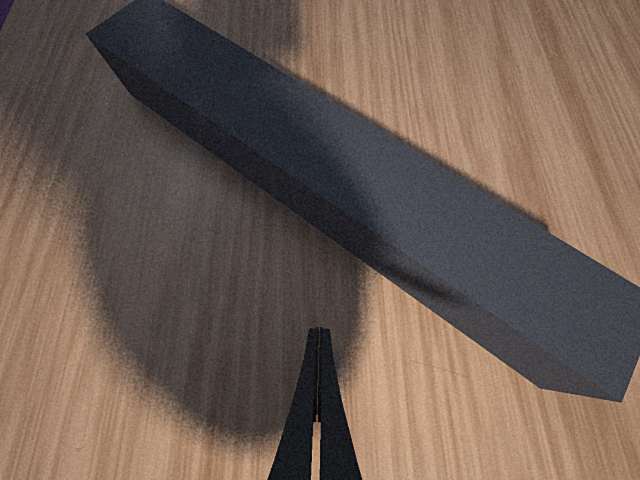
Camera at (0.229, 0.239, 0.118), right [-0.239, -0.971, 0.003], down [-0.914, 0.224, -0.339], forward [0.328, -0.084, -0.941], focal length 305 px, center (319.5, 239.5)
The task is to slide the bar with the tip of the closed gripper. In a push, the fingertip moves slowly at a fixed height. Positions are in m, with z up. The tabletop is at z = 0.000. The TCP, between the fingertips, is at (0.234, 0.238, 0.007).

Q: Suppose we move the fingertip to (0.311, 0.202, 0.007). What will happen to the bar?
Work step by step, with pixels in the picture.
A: The push goes from (319, 335) to (356, 136).
In the picture, it goes mostly up.
The center of mass is at (324, 169). Projected to the push's height, it's at (323, 180).
The push's line passes right of the center of mass.
Pushing up, right of the center of mass, turns it counterclockwise.
Answer: It slides, and turns counterclockwise by about 20° (seen from above).
